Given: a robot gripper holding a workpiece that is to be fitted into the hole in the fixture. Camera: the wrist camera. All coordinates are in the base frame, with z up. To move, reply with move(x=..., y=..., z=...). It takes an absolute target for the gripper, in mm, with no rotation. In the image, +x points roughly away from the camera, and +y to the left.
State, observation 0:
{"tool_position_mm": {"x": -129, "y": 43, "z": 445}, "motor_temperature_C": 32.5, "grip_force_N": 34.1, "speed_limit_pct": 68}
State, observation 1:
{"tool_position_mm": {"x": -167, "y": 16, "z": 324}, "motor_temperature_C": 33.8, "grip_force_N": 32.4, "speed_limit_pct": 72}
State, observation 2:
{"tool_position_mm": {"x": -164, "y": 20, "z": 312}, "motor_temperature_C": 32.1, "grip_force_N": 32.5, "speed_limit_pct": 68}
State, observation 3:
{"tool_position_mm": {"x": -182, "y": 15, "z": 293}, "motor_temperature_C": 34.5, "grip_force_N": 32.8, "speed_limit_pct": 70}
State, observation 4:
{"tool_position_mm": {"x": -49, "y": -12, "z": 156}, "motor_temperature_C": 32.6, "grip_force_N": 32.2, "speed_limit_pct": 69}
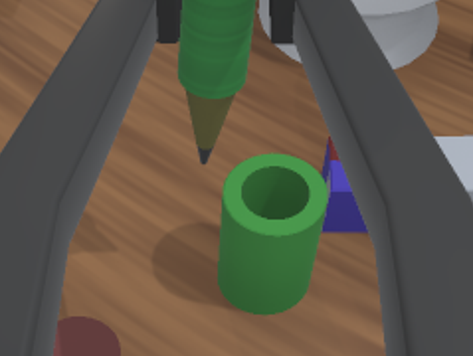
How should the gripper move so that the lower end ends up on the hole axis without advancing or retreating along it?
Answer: move(x=-51, y=-30, z=156)
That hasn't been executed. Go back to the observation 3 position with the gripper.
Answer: move(x=-182, y=15, z=293)
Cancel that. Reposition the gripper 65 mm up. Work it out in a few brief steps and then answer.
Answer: Now at {"x": -49, "y": -12, "z": 156}
Move by {"x": 0, "y": 0, "z": 65}
x: -49 + 0 = -49
y: -12 + 0 = -12
z: 156 + 65 = 221
So: move(x=-49, y=-12, z=221)
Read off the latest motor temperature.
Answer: 32.6 C
